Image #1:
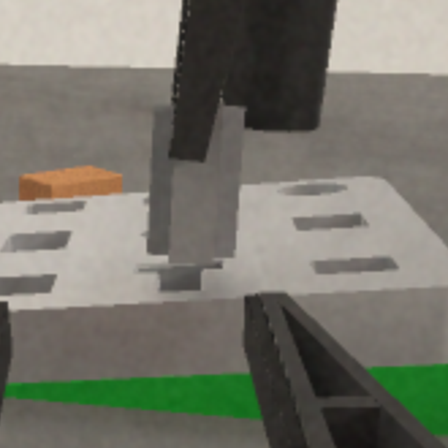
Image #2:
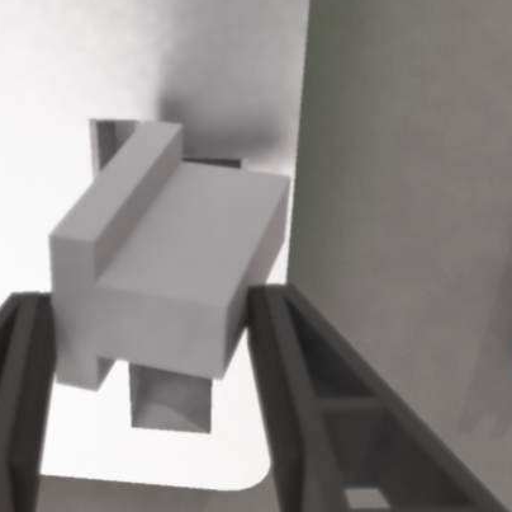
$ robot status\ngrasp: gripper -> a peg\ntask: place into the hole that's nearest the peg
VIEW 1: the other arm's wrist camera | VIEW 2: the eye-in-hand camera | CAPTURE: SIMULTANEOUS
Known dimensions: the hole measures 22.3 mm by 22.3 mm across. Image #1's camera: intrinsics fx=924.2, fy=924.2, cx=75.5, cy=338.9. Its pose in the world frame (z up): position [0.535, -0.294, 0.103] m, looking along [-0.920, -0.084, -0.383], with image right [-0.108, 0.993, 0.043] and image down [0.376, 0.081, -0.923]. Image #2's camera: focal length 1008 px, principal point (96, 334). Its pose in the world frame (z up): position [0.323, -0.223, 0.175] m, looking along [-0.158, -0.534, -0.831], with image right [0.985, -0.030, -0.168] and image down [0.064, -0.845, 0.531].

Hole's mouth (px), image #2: (168, 190)
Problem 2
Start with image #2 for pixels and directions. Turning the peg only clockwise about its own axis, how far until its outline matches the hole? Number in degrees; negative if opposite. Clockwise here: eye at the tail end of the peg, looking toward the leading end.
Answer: 0
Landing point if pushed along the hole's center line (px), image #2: (217, 174)
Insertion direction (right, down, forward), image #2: [0.16, -0.65, 0.75]
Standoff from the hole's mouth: 7 mm
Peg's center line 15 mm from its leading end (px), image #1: (194, 196)
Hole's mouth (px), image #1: (179, 275)
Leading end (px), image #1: (190, 258)
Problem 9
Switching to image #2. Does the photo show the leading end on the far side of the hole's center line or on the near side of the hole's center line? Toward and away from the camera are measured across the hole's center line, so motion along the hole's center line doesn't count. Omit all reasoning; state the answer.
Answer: Near side
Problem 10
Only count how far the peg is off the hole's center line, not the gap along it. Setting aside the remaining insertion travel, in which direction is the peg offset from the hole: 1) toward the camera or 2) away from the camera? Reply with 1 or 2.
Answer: 1
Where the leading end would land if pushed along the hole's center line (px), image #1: (192, 284)
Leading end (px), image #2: (214, 198)
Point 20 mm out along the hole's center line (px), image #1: (174, 199)
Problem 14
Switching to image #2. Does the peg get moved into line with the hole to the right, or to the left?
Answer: left
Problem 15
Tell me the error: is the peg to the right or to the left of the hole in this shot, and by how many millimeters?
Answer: To the right, 7 millimeters
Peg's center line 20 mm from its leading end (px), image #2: (175, 262)
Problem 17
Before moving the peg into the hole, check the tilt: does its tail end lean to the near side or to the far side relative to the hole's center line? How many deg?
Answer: 5 degrees to the near side
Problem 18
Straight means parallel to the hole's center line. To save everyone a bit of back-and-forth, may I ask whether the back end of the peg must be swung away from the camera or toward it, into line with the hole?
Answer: Away
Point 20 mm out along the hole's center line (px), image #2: (153, 265)
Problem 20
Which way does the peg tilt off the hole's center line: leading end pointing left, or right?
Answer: Right
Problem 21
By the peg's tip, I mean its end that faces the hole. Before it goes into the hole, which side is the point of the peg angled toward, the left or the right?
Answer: It's angled toward the right.
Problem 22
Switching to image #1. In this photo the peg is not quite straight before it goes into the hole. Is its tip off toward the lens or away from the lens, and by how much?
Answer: Toward the lens, 11°
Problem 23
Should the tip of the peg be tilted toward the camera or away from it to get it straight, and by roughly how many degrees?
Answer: Away from the camera, 11°
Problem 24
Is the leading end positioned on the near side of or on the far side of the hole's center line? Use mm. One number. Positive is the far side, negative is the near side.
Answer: -8
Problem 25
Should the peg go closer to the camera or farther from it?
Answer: Farther
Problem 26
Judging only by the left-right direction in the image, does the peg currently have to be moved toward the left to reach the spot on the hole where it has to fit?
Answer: Yes
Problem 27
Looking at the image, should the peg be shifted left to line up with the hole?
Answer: Yes
